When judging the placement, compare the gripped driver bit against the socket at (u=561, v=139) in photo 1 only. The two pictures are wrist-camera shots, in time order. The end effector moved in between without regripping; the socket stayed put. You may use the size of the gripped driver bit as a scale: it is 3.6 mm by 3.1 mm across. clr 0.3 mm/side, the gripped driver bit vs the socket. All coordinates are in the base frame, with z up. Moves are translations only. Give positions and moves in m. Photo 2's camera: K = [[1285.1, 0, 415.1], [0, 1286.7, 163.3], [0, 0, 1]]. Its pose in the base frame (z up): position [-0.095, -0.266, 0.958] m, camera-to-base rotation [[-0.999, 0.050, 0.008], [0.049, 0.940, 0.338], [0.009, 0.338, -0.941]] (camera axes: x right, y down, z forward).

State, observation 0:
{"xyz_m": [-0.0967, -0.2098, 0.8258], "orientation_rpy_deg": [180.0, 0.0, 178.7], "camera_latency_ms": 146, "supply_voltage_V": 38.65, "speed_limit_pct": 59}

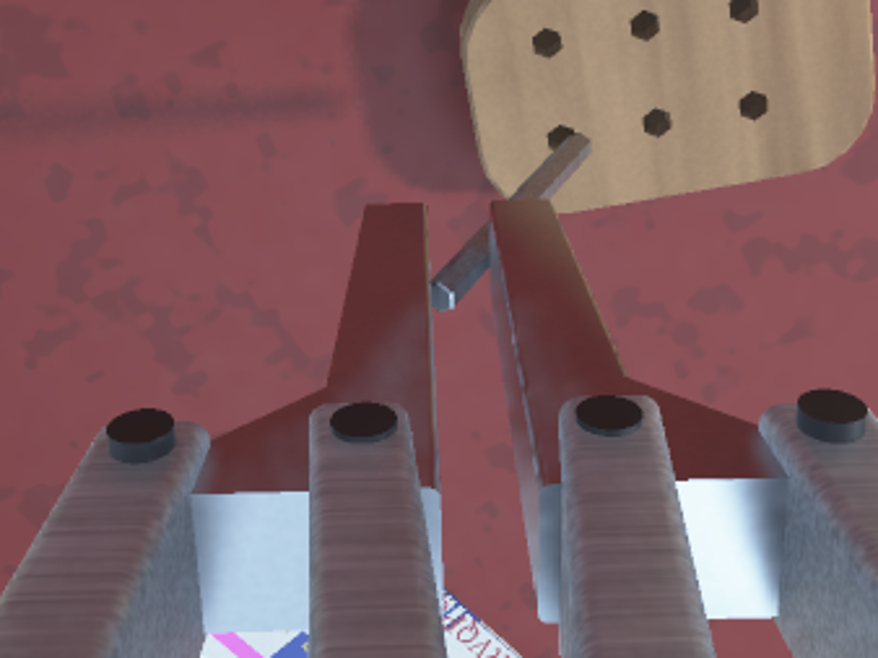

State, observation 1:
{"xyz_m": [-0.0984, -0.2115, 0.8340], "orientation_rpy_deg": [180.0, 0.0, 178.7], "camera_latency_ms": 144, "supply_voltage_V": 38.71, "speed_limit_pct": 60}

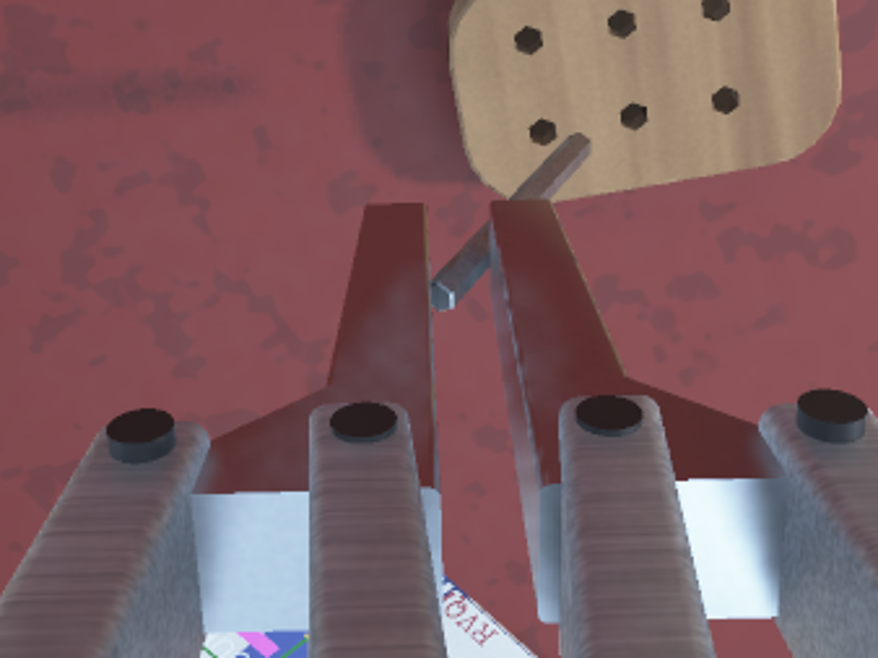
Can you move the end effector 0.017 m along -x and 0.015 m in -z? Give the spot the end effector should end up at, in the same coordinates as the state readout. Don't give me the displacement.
[-0.1154, -0.2115, 0.8190]
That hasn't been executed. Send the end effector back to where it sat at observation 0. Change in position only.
[0.0017, 0.0017, -0.0082]
